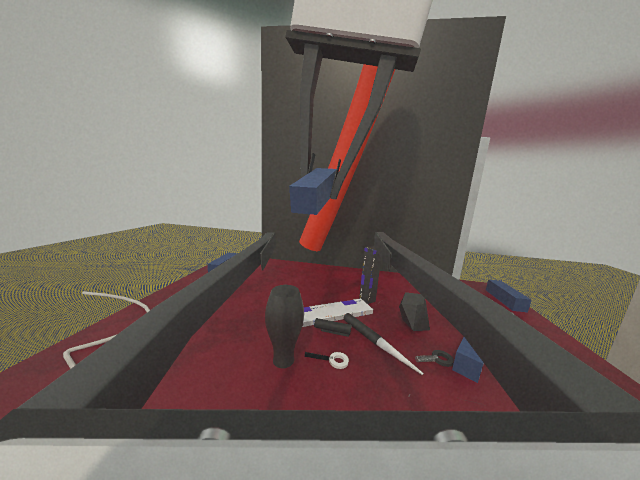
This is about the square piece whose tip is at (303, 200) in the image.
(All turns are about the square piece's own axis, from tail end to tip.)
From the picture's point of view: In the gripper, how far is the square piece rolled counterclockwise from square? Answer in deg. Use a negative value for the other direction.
+10.5
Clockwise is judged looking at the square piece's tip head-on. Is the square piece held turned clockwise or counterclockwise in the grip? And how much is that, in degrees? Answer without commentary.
10.5° counterclockwise
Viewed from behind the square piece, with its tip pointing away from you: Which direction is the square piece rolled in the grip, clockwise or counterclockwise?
clockwise
